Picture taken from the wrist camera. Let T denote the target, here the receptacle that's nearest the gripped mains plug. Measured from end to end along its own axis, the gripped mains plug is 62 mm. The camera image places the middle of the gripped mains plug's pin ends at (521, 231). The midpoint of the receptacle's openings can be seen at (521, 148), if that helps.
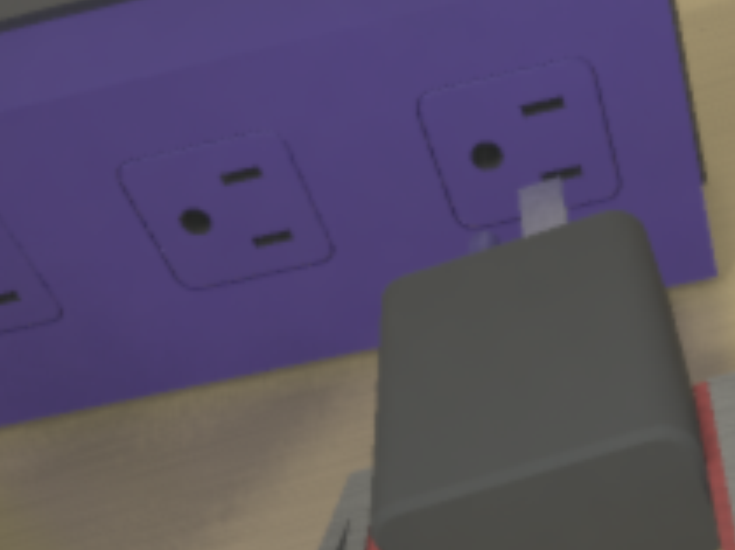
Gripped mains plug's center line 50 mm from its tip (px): (545, 464)
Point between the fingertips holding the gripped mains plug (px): (544, 437)
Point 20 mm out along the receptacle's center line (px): (522, 216)
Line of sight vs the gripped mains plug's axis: 33°
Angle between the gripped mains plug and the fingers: 3°
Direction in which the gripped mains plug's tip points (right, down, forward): [-0.10, -0.67, 0.73]
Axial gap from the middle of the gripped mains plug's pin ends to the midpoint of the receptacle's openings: 21.0 mm
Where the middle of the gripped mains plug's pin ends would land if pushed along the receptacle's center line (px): (520, 159)
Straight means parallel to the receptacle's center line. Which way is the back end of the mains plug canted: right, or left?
It's canted right.
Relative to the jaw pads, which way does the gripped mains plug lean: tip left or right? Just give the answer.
Left
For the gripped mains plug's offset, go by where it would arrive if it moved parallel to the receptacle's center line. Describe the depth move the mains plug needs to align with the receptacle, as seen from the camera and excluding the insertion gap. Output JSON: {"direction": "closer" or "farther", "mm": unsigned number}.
{"direction": "closer", "mm": 2.0}
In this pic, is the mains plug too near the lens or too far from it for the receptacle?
Too far
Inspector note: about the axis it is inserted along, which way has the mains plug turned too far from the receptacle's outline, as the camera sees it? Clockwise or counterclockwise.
counterclockwise
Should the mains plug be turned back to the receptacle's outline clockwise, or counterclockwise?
clockwise
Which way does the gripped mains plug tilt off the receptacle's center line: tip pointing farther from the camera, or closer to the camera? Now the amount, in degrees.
Farther, 1°
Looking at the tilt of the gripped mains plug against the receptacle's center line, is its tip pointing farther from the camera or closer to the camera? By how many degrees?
Farther, 1°
